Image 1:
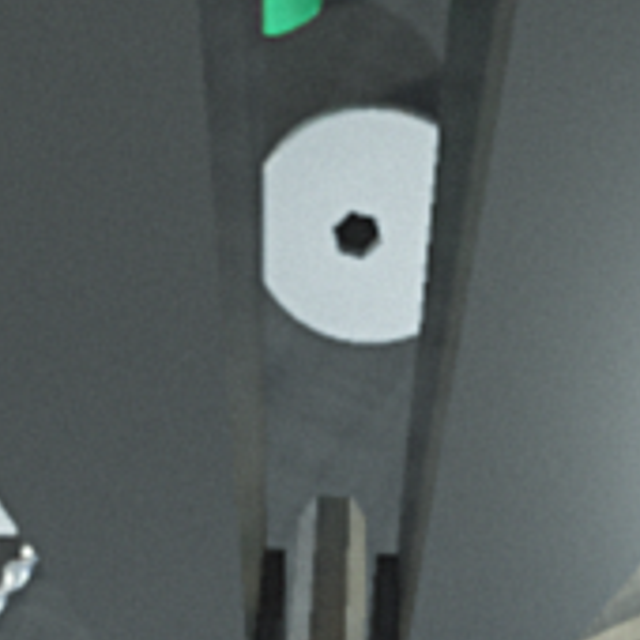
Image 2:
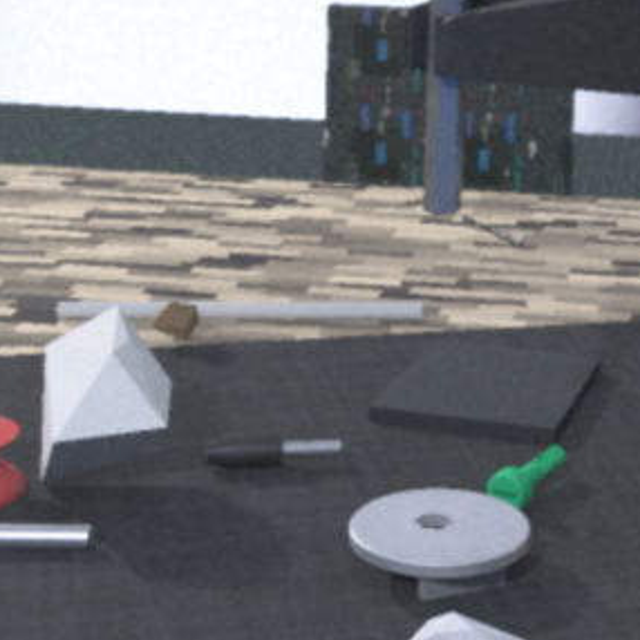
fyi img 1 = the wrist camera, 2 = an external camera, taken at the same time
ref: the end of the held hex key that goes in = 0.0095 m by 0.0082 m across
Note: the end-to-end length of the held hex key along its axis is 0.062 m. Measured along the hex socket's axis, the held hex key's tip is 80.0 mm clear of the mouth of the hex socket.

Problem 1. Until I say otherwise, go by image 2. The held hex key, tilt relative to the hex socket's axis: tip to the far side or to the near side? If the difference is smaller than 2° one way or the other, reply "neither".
neither

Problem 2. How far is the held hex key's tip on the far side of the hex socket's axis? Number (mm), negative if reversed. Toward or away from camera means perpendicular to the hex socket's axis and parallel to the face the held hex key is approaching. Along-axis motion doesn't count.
2.5

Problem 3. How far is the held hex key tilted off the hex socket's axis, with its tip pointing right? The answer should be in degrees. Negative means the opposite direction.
0

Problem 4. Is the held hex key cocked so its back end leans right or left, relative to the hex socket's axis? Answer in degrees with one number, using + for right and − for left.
0

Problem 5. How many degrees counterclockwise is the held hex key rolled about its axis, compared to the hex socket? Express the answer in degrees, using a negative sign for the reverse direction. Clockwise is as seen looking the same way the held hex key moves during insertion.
13

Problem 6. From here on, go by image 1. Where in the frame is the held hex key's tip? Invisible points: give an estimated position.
(332, 515)

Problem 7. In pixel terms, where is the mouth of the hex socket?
(357, 235)

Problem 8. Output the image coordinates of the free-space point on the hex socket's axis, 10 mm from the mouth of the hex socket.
(356, 263)

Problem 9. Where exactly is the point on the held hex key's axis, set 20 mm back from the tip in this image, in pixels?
(328, 617)

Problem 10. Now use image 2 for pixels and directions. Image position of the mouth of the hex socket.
(434, 521)

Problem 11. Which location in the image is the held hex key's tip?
(441, 211)

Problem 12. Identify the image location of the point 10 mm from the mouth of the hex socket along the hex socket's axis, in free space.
(435, 483)

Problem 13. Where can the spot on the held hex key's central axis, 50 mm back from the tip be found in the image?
(449, 11)

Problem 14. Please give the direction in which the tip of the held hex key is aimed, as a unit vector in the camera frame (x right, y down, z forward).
[-0.04, 0.99, 0.15]

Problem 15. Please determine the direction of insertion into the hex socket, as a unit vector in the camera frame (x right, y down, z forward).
[-0.03, 0.99, 0.16]

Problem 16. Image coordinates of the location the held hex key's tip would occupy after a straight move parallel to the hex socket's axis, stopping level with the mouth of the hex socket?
(433, 516)

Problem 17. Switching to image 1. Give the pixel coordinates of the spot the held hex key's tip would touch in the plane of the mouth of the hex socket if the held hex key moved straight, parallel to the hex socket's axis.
(346, 227)

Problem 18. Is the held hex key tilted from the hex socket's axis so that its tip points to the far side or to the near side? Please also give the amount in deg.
far side, 1°

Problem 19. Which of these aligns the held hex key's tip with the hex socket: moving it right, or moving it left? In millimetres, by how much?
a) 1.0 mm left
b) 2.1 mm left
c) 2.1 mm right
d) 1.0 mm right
c

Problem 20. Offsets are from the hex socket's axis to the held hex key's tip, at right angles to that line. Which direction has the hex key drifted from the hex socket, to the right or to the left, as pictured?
It has drifted to the left.
